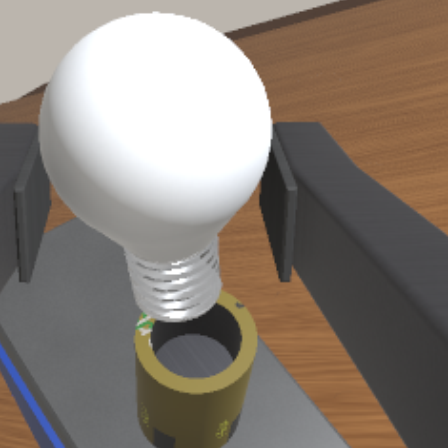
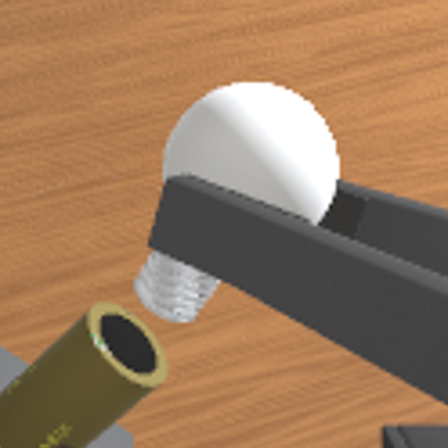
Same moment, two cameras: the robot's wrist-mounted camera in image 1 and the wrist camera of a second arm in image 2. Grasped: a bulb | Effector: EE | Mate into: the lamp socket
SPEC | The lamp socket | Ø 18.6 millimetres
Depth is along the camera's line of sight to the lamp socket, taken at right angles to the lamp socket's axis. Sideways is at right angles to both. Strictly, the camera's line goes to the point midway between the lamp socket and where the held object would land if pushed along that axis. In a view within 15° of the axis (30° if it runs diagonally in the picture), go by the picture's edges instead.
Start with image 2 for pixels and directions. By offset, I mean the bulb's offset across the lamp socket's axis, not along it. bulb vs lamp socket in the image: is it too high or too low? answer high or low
high
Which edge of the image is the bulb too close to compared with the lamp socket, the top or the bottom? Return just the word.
top
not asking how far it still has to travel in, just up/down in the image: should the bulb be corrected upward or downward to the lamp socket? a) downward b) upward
a
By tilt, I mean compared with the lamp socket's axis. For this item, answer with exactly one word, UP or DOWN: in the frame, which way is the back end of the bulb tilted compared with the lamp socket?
UP
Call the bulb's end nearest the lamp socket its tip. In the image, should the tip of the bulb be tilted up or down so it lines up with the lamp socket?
up
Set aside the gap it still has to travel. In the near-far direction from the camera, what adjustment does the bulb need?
Move it farther from the camera.
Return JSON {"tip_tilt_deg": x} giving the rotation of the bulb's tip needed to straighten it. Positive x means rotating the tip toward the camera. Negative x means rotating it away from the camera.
{"tip_tilt_deg": 4}
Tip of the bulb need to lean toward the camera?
Yes
